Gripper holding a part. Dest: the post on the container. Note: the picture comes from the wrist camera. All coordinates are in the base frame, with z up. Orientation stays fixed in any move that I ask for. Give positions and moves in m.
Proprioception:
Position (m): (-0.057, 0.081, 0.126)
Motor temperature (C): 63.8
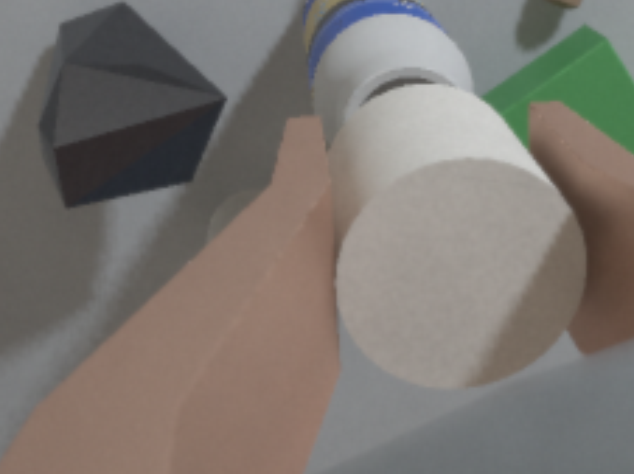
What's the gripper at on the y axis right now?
0.081 m
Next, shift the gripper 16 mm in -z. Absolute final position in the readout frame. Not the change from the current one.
(-0.057, 0.081, 0.110)
